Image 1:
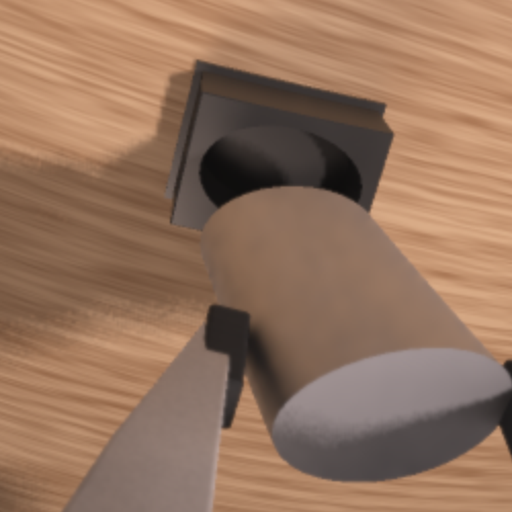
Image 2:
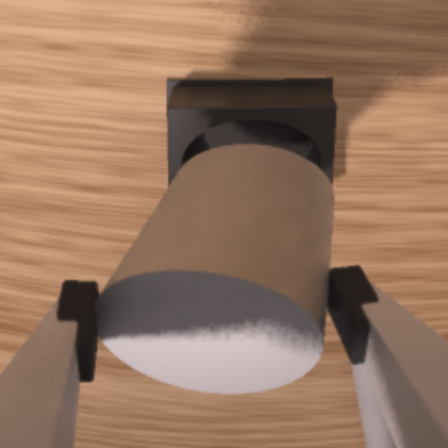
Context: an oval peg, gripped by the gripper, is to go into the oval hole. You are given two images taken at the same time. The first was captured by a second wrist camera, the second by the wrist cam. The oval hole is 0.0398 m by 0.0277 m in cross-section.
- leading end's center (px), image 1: (293, 245)
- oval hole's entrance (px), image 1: (281, 181)
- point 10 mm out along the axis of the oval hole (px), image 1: (285, 198)
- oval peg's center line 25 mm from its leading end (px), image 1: (333, 312)
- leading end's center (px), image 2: (252, 195)
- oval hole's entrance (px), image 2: (251, 164)
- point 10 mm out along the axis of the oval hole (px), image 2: (253, 179)
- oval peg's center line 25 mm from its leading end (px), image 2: (235, 247)
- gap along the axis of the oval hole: 26.2 mm
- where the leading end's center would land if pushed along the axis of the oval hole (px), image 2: (249, 154)
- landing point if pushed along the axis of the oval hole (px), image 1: (281, 194)
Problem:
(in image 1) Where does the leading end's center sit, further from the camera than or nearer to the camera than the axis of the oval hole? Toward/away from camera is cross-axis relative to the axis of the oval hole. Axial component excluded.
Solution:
further
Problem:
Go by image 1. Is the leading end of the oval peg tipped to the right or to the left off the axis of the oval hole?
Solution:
left
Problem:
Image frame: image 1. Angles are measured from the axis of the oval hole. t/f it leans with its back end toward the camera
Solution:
false
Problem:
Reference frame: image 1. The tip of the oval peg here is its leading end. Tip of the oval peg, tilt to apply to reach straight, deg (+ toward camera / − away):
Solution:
-4°
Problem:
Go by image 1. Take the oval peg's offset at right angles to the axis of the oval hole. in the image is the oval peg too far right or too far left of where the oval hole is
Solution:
too far left
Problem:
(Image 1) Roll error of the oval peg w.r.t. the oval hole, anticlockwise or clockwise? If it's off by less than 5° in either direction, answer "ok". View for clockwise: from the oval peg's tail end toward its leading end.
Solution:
ok
